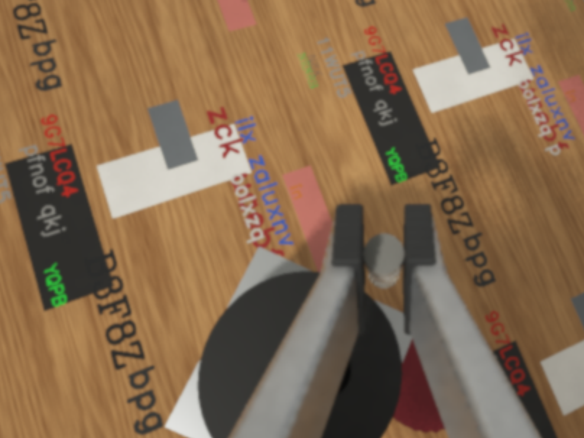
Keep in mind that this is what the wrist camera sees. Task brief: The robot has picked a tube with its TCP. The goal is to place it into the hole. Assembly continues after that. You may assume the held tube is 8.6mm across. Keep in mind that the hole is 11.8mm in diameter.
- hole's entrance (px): (329, 372)
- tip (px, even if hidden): (383, 272)
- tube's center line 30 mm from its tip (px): (383, 258)
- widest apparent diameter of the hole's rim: 47 px
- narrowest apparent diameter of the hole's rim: 43 px
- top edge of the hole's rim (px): (330, 349)
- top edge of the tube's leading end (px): (384, 258)
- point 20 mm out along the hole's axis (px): (336, 375)
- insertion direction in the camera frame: [-0.20, 0.30, 0.93]

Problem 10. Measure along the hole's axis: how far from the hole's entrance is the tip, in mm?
Can't tell exactly from nearly end-on: probably 1 to 20 mm. A side view would help.
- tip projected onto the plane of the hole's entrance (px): (378, 276)
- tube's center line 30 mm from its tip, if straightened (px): (405, 257)

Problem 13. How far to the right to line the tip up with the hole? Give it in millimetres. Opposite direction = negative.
-13

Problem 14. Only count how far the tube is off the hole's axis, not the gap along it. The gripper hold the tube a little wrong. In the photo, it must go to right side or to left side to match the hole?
Left side

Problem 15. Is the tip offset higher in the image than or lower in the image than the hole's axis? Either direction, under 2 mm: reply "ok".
higher

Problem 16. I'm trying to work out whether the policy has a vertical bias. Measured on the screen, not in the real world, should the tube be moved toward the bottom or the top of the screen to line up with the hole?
Bottom

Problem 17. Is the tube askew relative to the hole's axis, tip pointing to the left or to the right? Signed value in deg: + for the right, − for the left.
+9

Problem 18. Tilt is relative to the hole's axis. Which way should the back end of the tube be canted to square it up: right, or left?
It should be canted right.
